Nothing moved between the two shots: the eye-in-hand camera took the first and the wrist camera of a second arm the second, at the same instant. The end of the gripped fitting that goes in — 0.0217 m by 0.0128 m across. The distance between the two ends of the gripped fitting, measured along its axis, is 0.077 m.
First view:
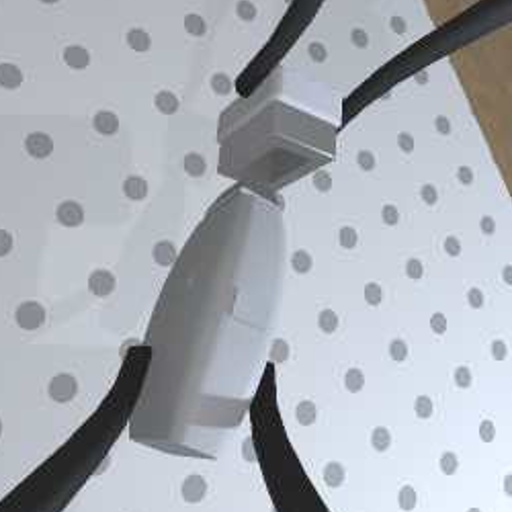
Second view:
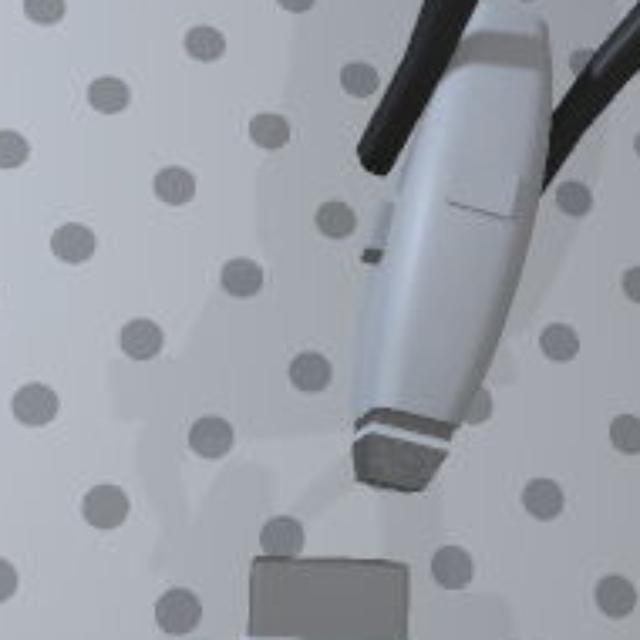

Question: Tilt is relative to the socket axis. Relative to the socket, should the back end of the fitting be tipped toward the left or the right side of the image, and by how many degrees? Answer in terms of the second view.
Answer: Toward the left side, 12 degrees

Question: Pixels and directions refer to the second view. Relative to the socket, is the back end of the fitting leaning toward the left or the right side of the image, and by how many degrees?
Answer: Toward the right side, 12 degrees

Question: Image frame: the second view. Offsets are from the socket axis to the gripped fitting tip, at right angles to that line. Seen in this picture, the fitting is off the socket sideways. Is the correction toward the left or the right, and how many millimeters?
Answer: Toward the left, 10 mm

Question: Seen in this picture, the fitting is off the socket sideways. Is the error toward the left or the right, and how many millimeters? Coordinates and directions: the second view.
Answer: Toward the right, 10 mm

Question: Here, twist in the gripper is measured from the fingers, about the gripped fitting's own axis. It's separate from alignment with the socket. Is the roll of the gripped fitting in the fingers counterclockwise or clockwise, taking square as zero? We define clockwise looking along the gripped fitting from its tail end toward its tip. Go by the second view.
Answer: Clockwise

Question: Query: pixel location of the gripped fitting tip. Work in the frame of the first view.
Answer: (246, 190)

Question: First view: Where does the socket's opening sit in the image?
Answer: (273, 166)

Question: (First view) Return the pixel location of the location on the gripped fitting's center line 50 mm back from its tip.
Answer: (201, 344)

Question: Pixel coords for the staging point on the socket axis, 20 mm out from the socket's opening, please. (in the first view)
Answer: (269, 223)

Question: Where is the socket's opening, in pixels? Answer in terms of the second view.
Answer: (324, 559)

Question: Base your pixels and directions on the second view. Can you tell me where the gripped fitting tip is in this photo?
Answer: (388, 485)

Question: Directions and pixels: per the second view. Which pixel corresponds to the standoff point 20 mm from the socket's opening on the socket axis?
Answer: (328, 441)

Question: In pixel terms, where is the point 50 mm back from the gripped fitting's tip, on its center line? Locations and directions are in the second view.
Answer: (452, 204)

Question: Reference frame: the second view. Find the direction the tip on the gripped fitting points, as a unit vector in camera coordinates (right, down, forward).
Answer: [-0.23, 0.97, -0.09]

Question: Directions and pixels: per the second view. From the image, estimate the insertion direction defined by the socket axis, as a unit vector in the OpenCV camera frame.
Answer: [-0.03, 1.00, -0.09]

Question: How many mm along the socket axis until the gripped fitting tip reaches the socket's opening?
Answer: 13 mm

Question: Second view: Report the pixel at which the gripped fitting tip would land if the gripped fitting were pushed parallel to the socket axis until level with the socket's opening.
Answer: (386, 561)

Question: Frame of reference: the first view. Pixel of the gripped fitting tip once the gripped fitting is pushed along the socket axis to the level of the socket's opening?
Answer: (249, 154)

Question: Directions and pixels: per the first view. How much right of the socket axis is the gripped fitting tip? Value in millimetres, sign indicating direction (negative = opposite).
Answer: -8

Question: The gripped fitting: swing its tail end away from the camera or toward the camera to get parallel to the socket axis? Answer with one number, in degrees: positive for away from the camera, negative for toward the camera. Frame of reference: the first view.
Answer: 7
